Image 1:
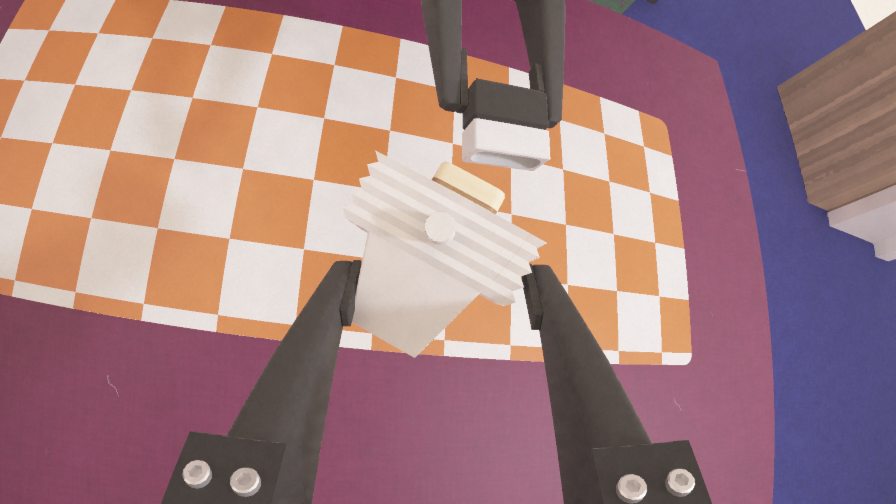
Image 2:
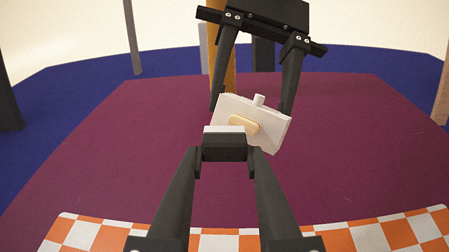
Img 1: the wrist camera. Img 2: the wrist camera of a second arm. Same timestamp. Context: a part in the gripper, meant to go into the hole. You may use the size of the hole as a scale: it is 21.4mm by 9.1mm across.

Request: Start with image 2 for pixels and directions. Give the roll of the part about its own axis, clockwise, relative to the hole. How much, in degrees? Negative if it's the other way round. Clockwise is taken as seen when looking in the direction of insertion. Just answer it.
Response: -16
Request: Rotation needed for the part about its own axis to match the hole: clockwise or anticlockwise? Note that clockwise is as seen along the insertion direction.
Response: clockwise
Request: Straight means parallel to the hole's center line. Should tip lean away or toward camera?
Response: away
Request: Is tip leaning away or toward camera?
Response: toward
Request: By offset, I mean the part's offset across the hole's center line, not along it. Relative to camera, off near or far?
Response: Near
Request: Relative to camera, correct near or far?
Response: Far
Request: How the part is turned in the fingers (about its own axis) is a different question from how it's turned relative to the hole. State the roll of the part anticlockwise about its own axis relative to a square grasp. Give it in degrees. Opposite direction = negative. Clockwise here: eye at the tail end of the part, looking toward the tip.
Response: 2
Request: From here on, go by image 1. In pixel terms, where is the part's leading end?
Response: [473, 178]
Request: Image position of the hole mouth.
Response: [506, 160]
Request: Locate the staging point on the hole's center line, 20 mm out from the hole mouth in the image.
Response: [507, 225]
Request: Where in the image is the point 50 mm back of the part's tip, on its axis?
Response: [387, 334]
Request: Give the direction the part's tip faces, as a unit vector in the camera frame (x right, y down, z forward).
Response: [0.48, -0.87, 0.07]
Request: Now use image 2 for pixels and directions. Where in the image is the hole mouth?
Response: [224, 134]
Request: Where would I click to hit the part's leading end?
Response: [241, 125]
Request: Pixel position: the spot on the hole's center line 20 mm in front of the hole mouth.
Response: [224, 121]
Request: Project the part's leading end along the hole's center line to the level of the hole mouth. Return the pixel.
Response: [242, 130]
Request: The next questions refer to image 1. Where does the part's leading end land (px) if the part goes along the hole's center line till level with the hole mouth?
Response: [473, 152]
